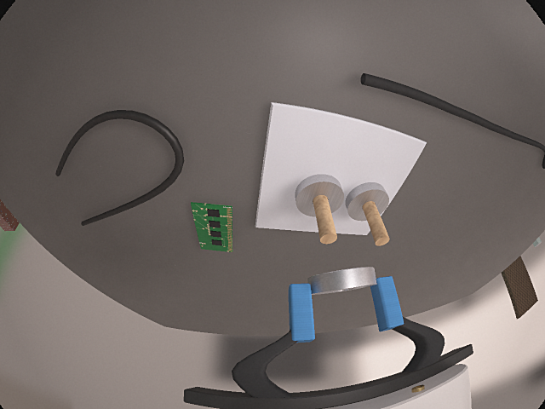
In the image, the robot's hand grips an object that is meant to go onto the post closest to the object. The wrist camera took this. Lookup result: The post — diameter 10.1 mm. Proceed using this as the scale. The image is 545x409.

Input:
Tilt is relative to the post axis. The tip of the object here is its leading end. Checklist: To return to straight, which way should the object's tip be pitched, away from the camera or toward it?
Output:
The tip should be pitched 17° away from the camera.

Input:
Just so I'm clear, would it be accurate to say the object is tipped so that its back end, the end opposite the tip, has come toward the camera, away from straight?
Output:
No

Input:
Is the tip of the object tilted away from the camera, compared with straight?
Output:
No

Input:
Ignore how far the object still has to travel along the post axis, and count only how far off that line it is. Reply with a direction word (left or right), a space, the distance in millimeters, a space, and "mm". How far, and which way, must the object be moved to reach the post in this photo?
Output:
left 2.8 mm

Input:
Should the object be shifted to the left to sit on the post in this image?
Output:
Yes

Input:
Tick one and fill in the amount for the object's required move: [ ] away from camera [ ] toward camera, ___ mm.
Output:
Away from camera, 5.4 mm

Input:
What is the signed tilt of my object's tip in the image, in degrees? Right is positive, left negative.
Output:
3°

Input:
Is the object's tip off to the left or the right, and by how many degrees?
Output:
The right, 3°
